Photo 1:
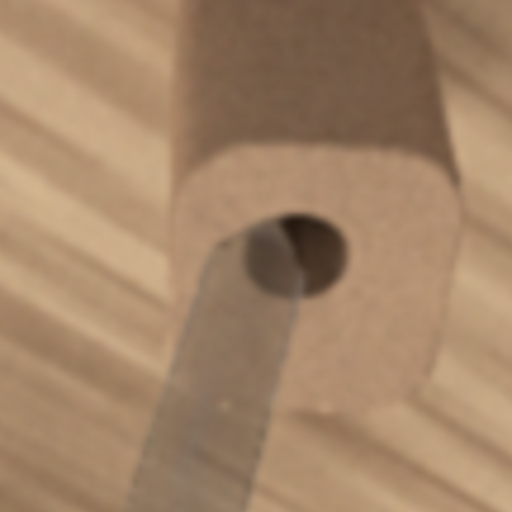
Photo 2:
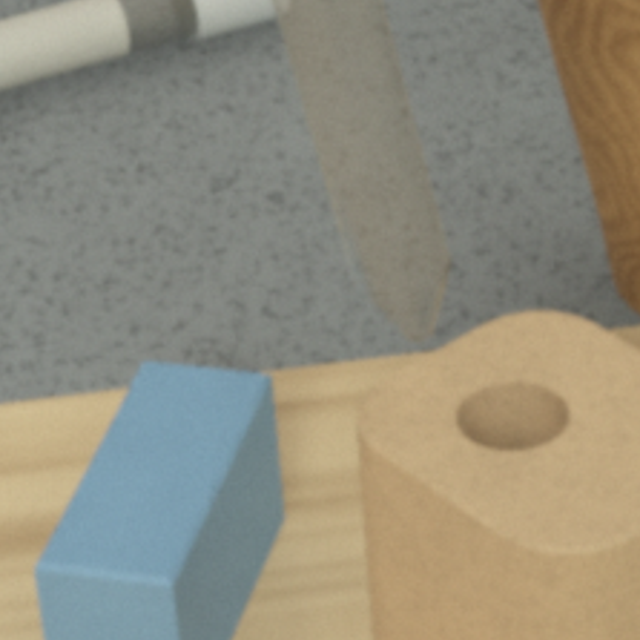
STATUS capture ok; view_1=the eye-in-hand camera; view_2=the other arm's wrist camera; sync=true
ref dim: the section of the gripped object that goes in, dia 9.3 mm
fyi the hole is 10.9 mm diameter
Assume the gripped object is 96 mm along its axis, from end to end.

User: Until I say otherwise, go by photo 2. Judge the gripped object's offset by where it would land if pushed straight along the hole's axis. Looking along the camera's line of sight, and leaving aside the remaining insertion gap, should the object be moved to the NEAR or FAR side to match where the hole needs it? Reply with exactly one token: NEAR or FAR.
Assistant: NEAR
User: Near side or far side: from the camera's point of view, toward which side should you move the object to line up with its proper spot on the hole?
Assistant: Near side
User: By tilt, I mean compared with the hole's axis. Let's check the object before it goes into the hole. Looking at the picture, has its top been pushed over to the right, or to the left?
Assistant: Left
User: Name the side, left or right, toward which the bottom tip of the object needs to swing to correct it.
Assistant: left
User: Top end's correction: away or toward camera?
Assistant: away
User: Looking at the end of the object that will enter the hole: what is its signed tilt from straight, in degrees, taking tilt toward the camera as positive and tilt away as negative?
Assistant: -7°
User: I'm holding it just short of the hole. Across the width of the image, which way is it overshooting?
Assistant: To the left.
